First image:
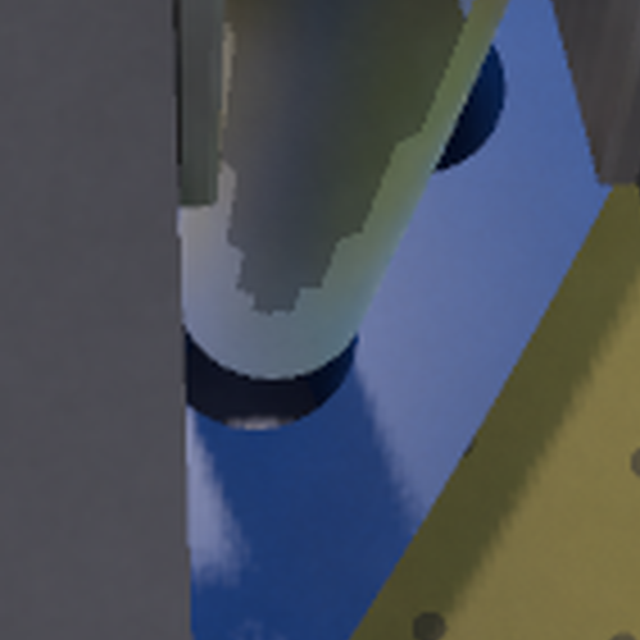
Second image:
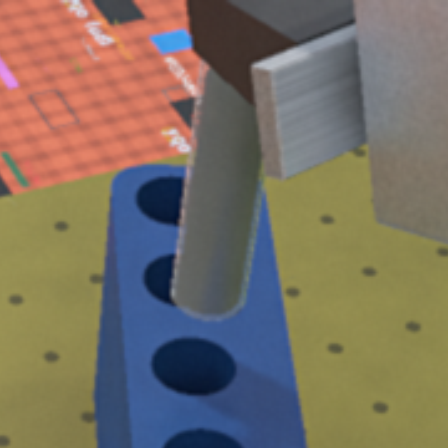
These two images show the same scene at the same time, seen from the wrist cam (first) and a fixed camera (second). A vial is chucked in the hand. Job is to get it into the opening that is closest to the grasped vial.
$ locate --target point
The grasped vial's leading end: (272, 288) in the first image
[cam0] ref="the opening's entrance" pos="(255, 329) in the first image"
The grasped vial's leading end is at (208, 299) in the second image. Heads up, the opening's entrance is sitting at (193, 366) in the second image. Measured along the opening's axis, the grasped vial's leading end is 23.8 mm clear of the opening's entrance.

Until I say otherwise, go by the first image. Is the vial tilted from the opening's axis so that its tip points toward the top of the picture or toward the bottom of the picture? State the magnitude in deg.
0°

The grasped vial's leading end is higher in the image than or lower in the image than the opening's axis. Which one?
Lower
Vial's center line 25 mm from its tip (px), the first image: (293, 210)
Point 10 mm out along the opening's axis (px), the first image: (261, 307)
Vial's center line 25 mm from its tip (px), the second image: (219, 218)
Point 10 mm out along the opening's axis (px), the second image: (197, 337)
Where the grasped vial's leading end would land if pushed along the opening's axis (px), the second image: (198, 369)
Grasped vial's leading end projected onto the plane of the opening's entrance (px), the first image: (257, 344)
